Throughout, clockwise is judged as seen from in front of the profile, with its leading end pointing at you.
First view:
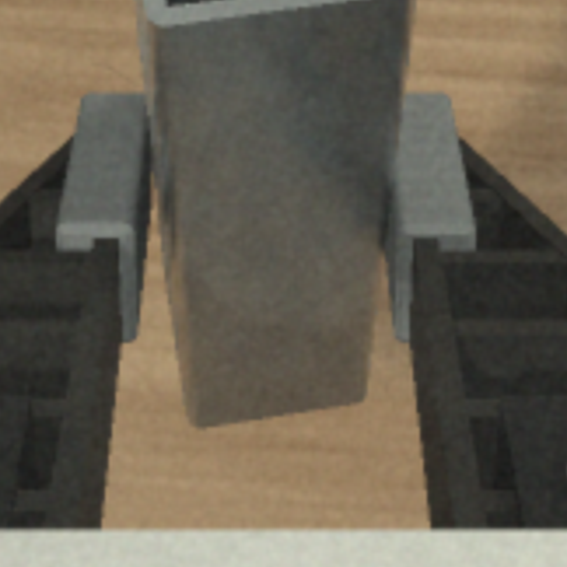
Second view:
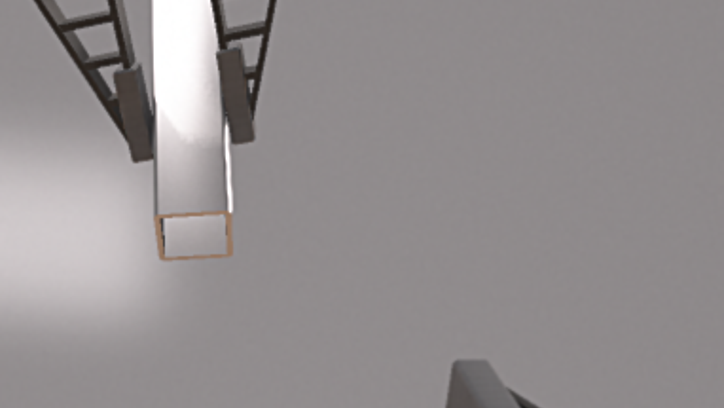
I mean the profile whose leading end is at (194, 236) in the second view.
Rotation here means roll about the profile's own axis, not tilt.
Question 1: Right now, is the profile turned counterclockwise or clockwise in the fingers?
Clockwise

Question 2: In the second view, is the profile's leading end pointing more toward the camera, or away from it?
Toward

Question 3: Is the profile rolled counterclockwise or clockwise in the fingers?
Clockwise
